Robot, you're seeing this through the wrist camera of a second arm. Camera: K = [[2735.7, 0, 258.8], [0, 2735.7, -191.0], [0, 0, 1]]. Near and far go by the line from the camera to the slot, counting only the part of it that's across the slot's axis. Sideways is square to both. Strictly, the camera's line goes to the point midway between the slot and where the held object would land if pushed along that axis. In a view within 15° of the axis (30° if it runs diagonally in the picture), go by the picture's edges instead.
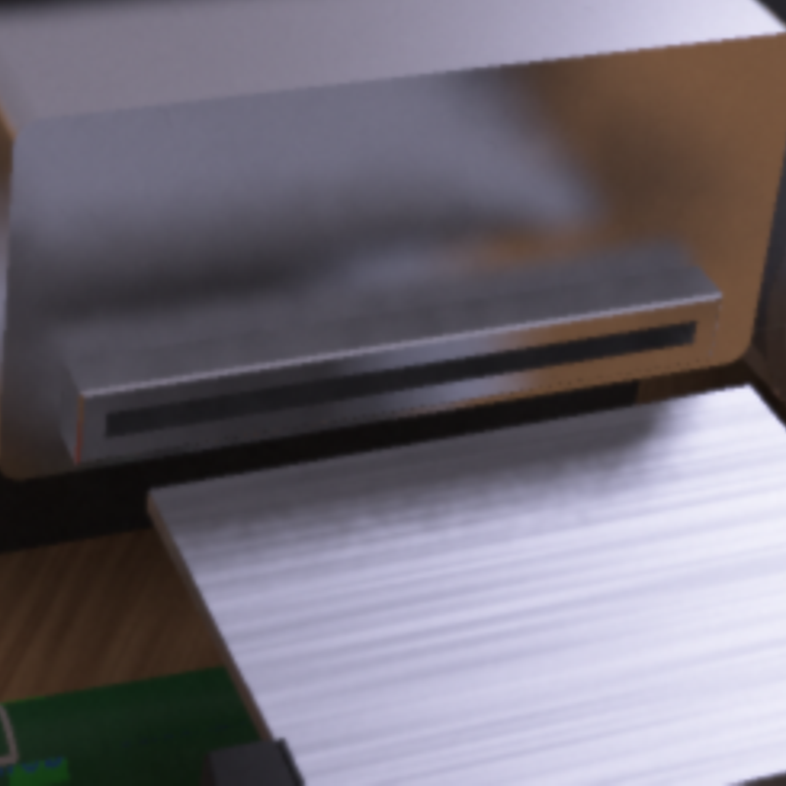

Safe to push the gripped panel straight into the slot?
Yes. It's lined up and straight, so slide it straight in.
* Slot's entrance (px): (412, 377)
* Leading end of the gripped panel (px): (460, 444)
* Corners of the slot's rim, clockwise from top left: (106, 413), (697, 320), (693, 344), (104, 438)
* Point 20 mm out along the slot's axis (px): (489, 489)
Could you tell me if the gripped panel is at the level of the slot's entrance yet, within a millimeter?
No
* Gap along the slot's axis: 12.4 mm
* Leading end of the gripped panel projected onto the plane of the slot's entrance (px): (413, 376)
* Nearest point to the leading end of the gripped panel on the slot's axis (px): (459, 445)
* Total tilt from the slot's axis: 1.5 deg
